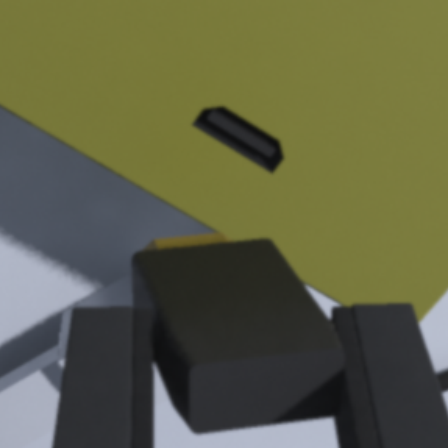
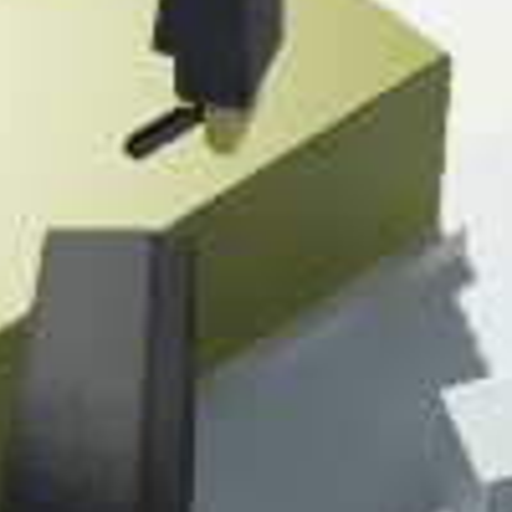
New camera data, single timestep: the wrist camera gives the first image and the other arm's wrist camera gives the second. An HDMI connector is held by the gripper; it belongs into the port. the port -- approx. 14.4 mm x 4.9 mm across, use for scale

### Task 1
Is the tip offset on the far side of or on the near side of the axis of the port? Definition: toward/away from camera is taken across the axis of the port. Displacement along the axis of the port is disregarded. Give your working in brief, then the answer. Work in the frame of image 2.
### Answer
Image 2: tip at (231, 127), port at (165, 129)
Image 1: tip at (187, 249), port at (241, 136)
Let g be the gap along the axis, d the offset away from image 2's camera, and s the offset to the right in image 2
s ≈ 9.2 mm
In image 2 it looks -0.1 mm out along the axis: 0.71 g + 0.7 d - 0.01 s = -0.1
In image 1 it looks -10.7 mm across the axis (right is positive): 1.0 d + 0.1 s = -10.7
Solving: g = 11.4 mm, d = -11.6 mm
So: near side
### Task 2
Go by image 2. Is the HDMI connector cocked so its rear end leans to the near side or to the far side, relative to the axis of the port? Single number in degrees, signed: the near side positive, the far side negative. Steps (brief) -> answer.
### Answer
If it were straight, the HDMI connector would be seen about 45° from end-on
It's seen about 57° from end-on
Its rear end leans 57 - 45 = 12° to the far side, so its tip points to the near side
So: -12
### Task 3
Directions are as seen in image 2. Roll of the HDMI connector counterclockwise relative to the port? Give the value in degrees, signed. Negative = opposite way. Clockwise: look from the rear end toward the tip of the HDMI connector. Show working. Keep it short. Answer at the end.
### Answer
Across its tip, its midline runs from (215, 124) to (248, 129)
Matched to the port, that would run from (221, 120) to (242, 134)
So it's rolled about 34° counterclockwise
So: 34
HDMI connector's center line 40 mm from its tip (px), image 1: (266, 391)
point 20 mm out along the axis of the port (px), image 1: (253, 194)
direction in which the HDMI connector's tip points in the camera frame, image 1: [-0.18, -0.42, 0.89]
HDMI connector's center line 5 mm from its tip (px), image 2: (231, 95)
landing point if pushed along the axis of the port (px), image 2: (232, 187)
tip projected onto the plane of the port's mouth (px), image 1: (184, 213)
